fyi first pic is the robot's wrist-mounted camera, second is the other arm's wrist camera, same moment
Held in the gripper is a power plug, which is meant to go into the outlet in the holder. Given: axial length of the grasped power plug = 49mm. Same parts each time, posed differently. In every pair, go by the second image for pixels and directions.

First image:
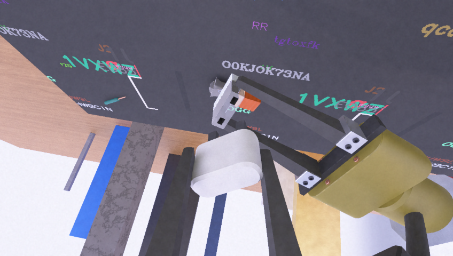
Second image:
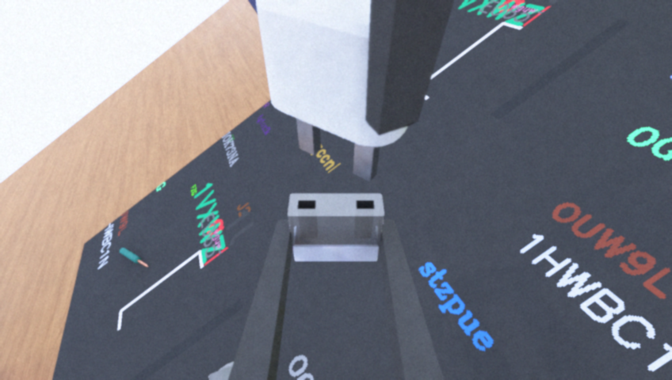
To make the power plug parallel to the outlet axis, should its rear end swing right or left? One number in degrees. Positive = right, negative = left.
0
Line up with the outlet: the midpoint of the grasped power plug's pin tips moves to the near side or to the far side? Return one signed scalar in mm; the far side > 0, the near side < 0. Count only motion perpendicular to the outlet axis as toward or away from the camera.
0
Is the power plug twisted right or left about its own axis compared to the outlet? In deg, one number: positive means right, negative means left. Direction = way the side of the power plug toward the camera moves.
-35
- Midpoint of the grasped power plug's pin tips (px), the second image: [336, 162]
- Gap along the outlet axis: 21 mm

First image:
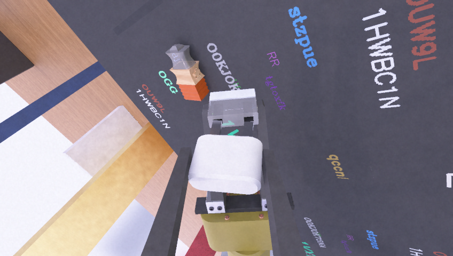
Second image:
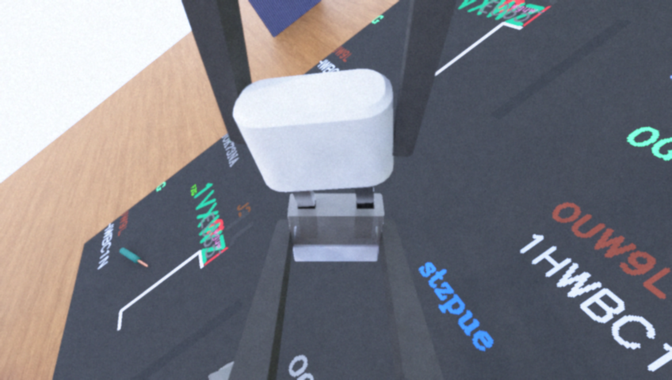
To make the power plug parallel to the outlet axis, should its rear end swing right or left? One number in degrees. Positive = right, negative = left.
+8
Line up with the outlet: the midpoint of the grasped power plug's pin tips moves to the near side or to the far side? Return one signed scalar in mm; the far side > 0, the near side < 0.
0
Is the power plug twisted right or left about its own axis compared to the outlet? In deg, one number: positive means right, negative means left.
-2
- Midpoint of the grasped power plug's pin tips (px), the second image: [336, 200]
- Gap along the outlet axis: 2 mm

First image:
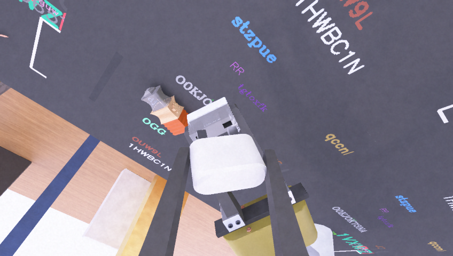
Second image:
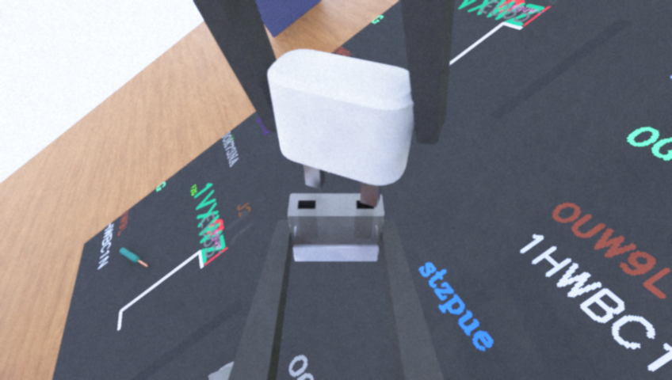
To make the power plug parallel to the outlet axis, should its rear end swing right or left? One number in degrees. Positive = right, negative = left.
+1
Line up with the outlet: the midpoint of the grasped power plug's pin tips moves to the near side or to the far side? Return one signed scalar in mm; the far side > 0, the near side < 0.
-2
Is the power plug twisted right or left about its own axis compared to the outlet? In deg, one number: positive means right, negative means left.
-24
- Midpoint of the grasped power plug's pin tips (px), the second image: [342, 192]
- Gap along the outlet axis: 4 mm
